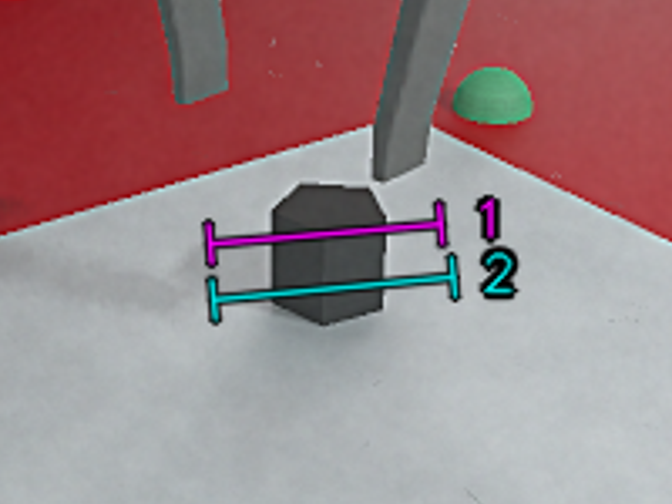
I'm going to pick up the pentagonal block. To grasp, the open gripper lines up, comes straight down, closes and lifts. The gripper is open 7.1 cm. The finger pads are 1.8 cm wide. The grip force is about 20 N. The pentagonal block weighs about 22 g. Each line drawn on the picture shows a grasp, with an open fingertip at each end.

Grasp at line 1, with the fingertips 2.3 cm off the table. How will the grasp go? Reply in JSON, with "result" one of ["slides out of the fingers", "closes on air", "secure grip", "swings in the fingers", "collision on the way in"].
{"result": "secure grip"}
